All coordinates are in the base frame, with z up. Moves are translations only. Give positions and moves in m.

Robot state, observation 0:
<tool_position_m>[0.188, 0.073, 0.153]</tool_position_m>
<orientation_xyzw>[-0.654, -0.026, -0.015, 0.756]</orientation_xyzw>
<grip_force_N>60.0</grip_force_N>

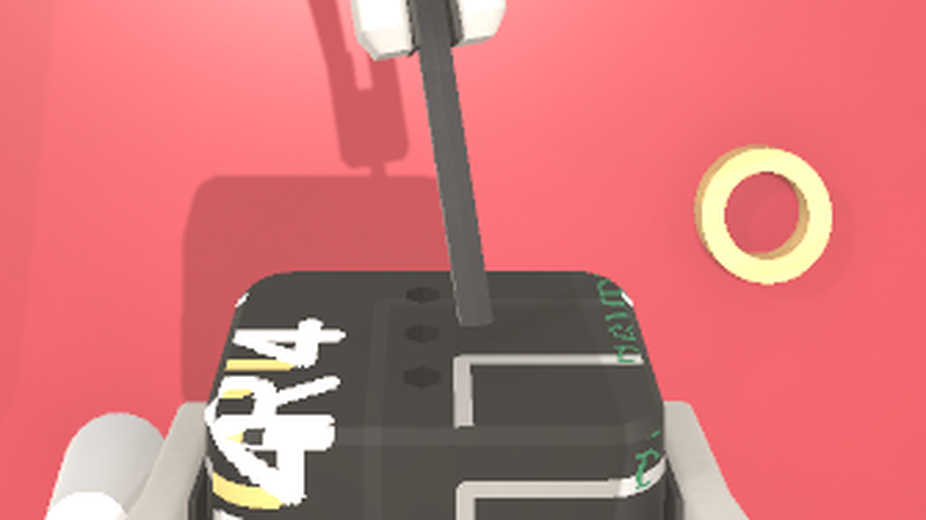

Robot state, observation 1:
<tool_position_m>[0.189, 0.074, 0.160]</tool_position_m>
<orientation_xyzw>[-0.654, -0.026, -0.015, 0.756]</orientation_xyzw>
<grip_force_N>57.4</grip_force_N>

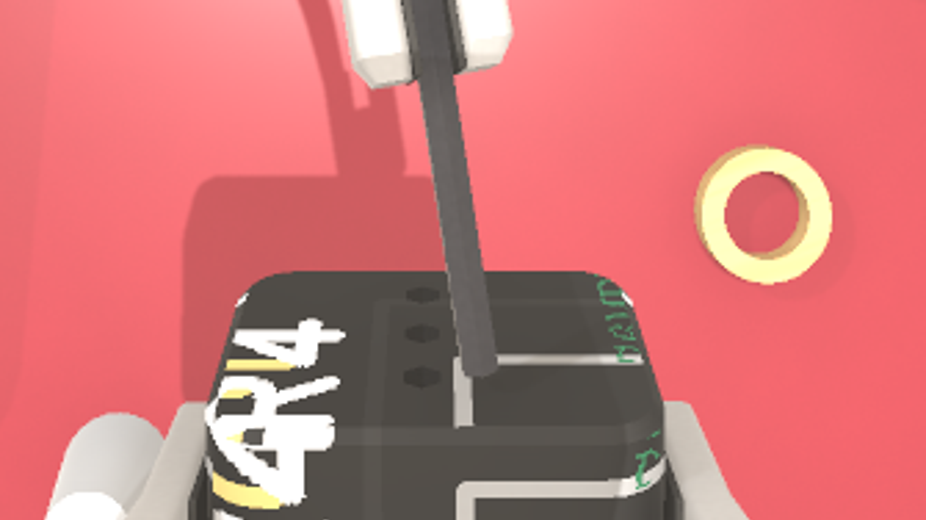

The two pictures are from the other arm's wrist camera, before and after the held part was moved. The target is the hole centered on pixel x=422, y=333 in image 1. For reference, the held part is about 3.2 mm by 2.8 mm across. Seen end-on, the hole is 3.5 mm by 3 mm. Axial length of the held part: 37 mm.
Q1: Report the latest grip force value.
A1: 57.4 N
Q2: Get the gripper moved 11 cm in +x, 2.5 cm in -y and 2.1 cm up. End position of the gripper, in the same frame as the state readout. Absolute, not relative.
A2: [0.299, 0.049, 0.181]
